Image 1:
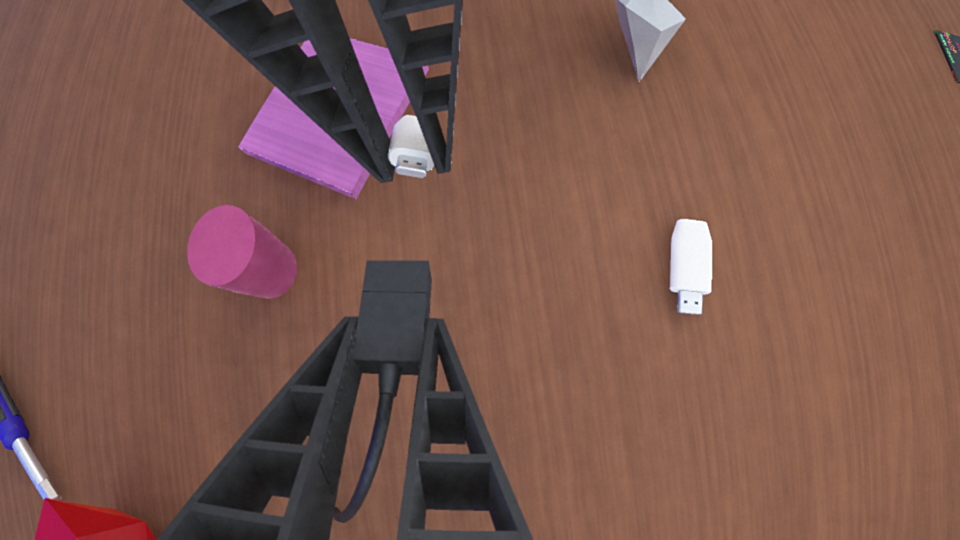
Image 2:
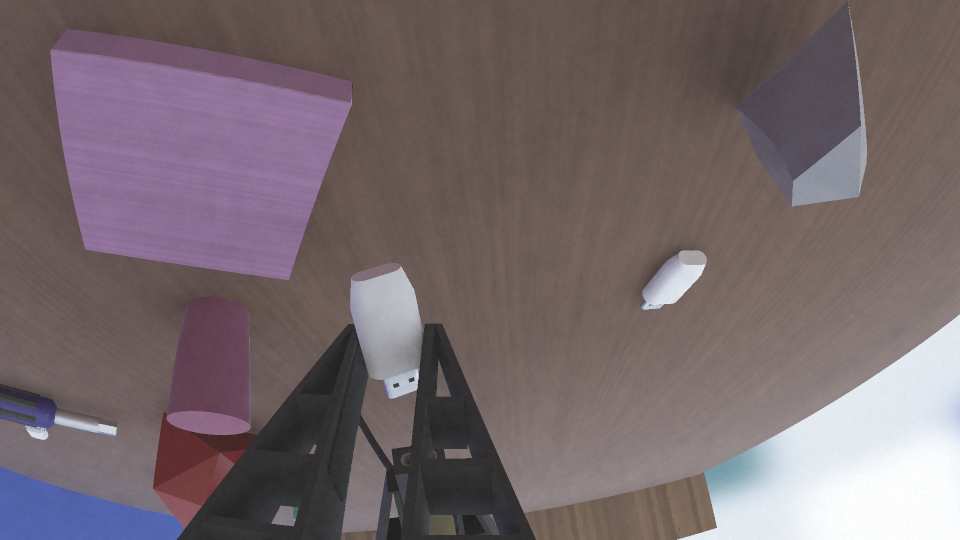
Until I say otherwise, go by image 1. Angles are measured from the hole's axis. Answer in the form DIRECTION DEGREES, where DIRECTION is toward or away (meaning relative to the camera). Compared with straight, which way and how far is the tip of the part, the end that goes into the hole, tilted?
toward 16
